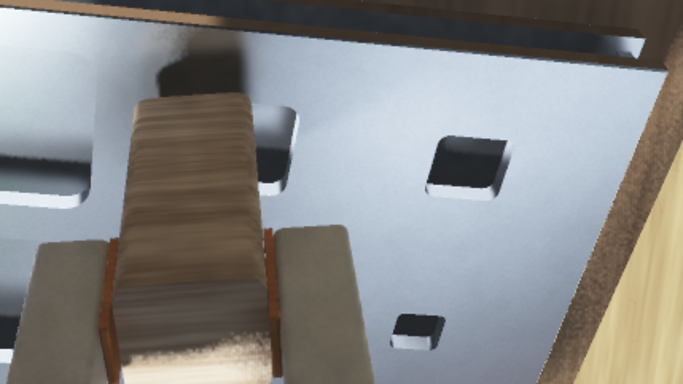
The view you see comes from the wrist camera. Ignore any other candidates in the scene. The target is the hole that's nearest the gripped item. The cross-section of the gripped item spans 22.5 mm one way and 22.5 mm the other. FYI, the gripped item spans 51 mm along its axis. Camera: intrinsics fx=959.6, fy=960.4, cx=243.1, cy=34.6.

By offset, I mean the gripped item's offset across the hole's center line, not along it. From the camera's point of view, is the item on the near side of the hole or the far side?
The near side.
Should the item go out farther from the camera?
Yes
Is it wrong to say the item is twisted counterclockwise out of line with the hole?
No
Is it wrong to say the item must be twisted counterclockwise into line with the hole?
Yes
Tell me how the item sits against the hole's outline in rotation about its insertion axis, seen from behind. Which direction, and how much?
Counterclockwise, 11 degrees
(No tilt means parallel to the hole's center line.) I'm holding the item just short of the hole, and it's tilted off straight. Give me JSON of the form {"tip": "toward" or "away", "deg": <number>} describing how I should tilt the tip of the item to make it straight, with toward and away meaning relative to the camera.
{"tip": "toward", "deg": 3}
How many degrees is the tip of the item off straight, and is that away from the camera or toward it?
3°, away from the camera
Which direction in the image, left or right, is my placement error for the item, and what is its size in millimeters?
Left, 8.2 mm
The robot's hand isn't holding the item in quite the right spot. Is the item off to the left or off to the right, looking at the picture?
It's off to the left.
